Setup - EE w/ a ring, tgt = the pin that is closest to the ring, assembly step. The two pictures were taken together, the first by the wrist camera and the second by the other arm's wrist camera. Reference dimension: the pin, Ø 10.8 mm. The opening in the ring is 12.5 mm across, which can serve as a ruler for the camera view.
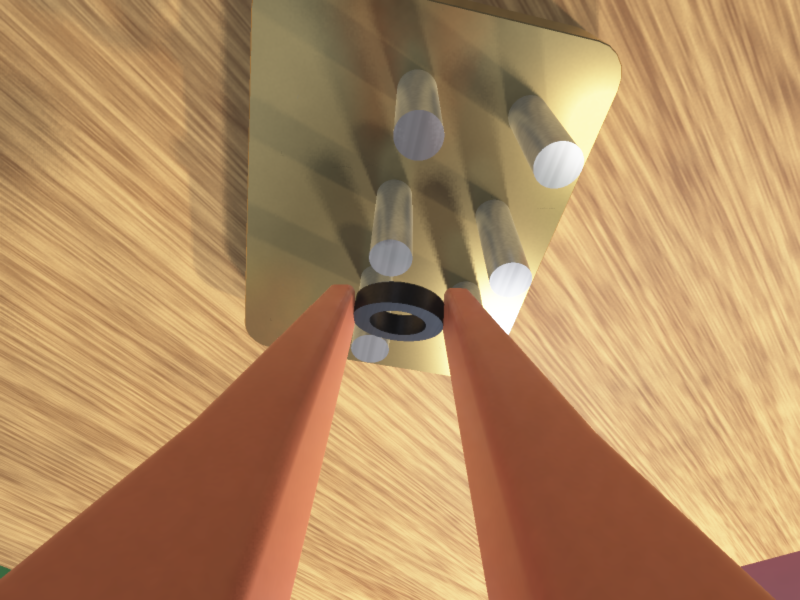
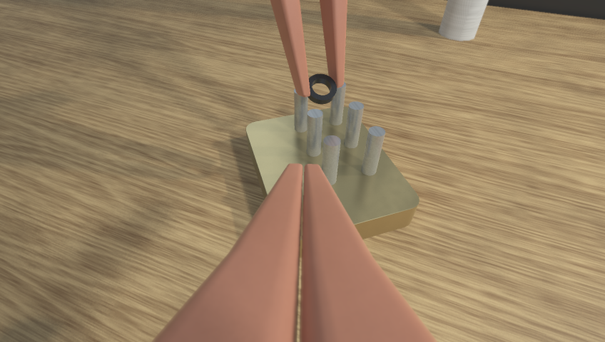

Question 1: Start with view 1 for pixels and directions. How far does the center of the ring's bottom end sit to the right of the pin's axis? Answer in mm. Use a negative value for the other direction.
3

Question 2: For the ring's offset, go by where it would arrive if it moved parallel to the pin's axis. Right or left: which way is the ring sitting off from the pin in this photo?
right

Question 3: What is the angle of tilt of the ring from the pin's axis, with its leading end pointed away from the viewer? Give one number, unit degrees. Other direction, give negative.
-26

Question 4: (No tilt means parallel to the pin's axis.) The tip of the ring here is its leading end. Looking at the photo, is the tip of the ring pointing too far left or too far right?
It's pointing too far right.

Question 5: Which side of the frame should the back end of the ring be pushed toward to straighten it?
Right

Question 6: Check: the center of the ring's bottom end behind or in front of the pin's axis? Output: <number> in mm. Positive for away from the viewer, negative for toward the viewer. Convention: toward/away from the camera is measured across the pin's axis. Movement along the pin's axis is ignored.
1

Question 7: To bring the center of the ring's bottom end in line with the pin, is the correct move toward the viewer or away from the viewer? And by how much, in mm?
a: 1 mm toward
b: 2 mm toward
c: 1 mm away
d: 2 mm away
a
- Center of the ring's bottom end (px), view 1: [400, 302]
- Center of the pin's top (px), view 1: [390, 258]
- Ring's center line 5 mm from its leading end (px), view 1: [397, 322]
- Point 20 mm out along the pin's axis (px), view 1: [387, 307]
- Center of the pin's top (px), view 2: [315, 113]
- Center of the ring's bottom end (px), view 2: [320, 91]
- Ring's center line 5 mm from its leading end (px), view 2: [321, 86]
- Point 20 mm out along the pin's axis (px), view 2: [316, 87]
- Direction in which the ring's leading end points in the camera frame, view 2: [-0.14, 0.33, 0.93]
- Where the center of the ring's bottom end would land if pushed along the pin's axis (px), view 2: [319, 112]
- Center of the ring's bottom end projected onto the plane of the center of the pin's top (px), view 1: [401, 261]

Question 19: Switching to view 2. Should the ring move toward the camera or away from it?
toward

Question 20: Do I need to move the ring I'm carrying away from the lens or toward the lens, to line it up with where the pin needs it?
I need to move it toward the lens.
